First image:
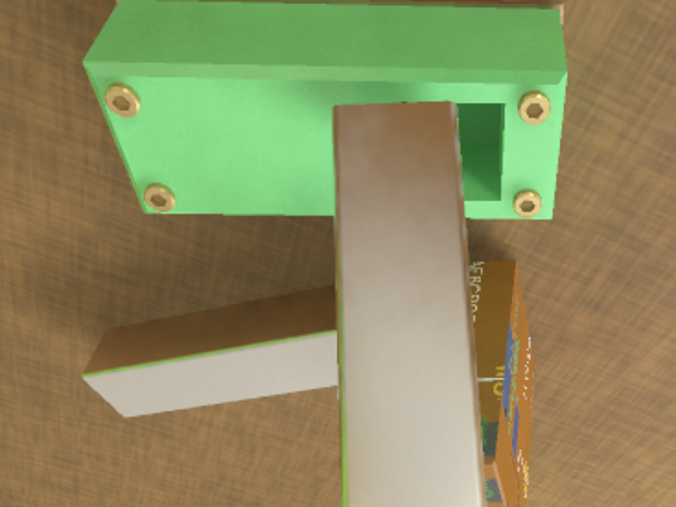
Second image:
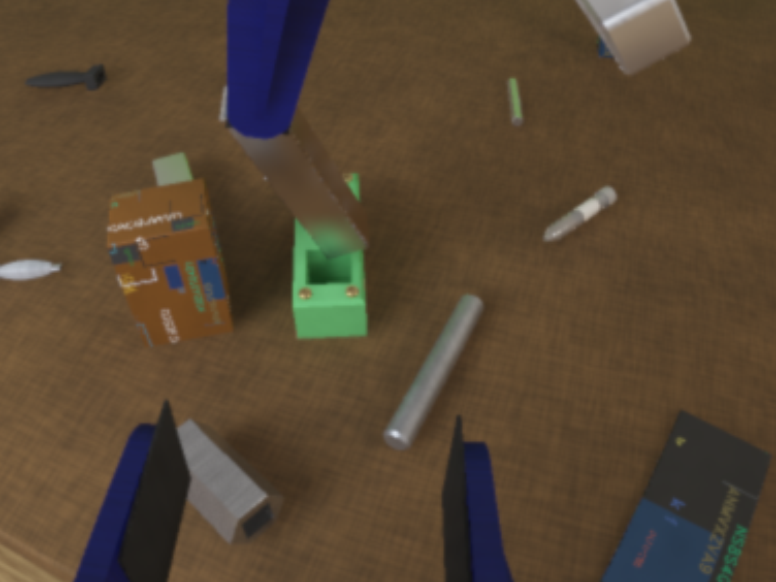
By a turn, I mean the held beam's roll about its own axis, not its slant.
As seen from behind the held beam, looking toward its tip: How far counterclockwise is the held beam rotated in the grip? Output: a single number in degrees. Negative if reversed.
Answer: -2
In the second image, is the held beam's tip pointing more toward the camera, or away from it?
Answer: away
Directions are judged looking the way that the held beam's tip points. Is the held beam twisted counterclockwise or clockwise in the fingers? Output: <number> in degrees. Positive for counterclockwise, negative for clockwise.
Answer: -2
